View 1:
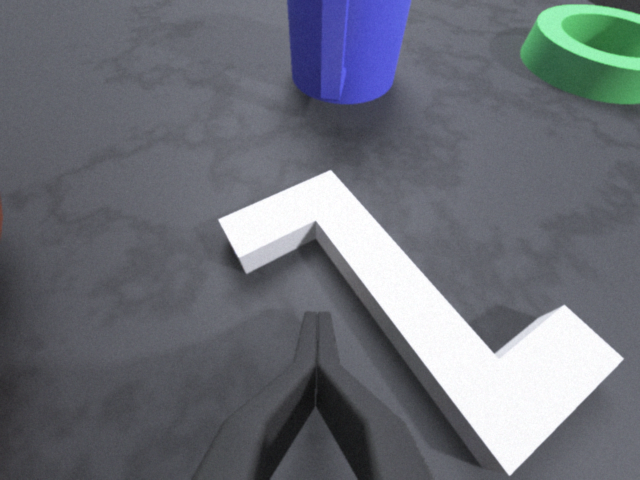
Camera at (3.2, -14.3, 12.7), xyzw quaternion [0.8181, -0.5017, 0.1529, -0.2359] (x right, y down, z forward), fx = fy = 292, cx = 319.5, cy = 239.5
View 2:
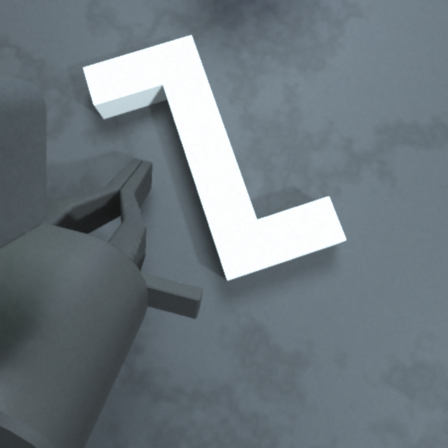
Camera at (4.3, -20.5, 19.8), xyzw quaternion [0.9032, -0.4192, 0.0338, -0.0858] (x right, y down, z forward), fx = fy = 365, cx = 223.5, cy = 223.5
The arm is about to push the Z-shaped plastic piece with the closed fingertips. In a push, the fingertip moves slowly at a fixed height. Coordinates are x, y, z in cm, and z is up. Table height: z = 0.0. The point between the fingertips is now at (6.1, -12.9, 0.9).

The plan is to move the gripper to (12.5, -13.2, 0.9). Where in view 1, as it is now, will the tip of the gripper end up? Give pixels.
(380, 220)

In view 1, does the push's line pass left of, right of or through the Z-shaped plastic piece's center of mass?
Left of it

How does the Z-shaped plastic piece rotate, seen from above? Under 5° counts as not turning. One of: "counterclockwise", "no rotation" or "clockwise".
clockwise
